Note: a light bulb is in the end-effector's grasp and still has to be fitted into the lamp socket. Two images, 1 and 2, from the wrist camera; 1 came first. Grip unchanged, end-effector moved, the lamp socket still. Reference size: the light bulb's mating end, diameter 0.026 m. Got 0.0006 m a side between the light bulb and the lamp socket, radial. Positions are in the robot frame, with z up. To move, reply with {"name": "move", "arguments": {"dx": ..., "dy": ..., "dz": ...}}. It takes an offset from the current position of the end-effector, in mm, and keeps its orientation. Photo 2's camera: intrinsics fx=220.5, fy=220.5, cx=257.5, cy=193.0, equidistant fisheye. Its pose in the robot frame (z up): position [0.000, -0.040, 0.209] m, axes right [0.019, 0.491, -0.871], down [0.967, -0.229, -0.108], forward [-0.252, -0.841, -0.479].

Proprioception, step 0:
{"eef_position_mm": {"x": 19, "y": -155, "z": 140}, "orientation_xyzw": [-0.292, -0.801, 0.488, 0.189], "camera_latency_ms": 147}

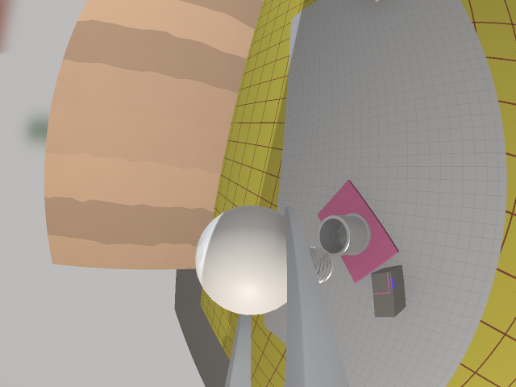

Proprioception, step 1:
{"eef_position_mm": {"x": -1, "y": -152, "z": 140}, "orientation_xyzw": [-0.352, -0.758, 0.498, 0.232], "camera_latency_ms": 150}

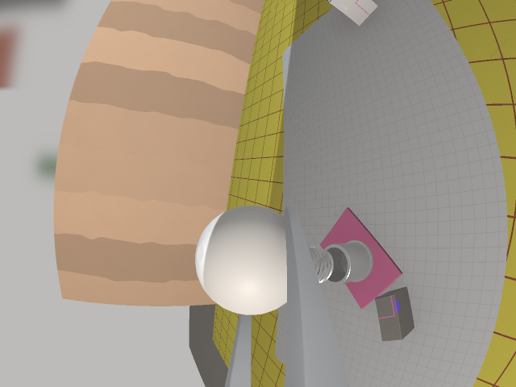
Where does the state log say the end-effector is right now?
{"x": -1, "y": -152, "z": 140}

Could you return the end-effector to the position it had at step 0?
{"name": "move", "arguments": {"dx": 20, "dy": -3, "dz": 0}}
